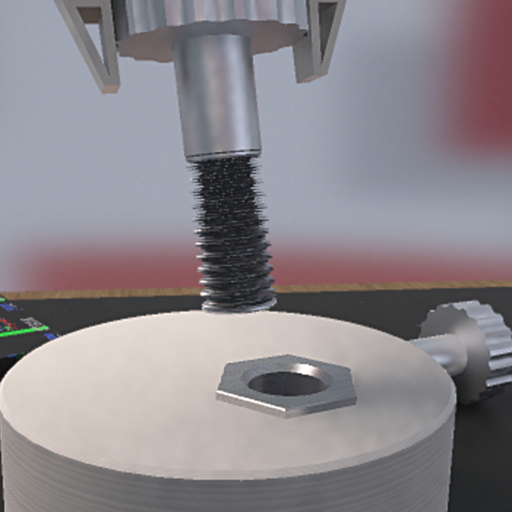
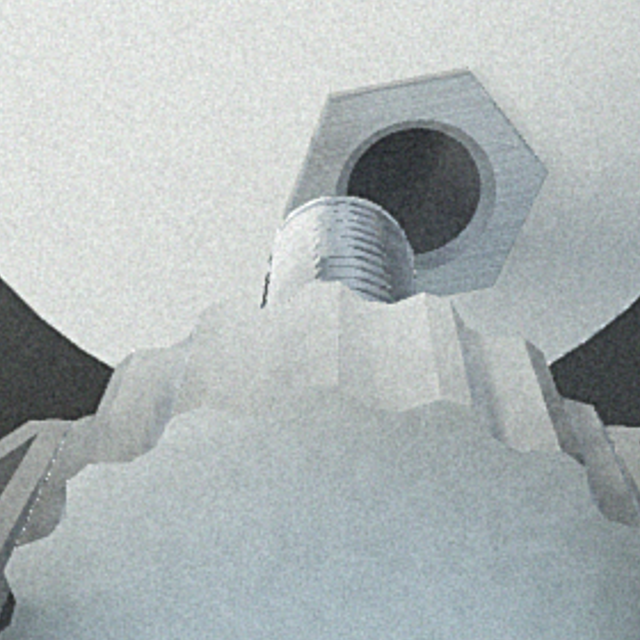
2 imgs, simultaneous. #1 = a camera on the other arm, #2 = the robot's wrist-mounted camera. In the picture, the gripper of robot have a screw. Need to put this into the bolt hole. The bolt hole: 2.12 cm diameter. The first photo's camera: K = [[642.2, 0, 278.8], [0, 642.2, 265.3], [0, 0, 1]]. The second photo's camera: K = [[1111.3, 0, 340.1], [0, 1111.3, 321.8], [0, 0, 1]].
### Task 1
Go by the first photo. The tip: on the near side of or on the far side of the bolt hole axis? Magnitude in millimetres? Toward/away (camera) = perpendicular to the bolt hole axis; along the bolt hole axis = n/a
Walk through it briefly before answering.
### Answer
The first photo: tip at (240, 307), bolt hole at (286, 378)
The second photo: tip at (341, 262), bolt hole at (415, 198)
Let g be the gap along the axis, d the offset away from the first photo's camera, and s the offset to the right in the first photo
s ≈ -12.9 mm
In the first photo it looks 17.9 mm out along the axis: 0.93 g + 0.35 d + 0.01 s = 17.9
In the second photo it looks 4.1 mm out along the axis: 0.41 g - 0.7 d + 0.58 s = 4.1
Solving: g = 21.0 mm, d = -4.3 mm
Answer: Near side, 4.3 mm
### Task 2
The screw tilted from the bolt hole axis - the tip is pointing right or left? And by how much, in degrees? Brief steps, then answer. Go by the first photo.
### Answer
Tip at (240, 307)
50 mm back along its center line: (218, 110)
If it were straight, that would be at (242, 109)
The difference has a component of 24.5 px left
At about 4.06 px/mm, that's 24.5 / 4.06 = 6.0 mm
Its rear end leans asin(6.0 / 50) = 7° that way, so its tip points right
Answer: Right, 7 deg
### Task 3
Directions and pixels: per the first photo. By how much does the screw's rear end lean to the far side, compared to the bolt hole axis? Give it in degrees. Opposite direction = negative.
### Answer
3
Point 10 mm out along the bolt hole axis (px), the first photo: (287, 343)
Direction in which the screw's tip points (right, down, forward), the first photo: [0.10, 0.98, 0.14]
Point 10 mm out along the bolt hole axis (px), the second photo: (426, 224)
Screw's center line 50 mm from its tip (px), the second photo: (338, 450)
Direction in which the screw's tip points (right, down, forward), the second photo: [0.00, -0.41, 0.91]
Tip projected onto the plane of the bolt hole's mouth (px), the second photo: (327, 202)
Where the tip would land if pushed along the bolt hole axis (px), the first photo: (238, 383)
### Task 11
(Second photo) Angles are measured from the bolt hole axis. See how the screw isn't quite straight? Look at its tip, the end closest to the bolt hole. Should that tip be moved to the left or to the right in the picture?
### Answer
Left
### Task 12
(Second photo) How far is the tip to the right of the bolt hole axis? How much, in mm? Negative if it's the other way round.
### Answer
-13.1
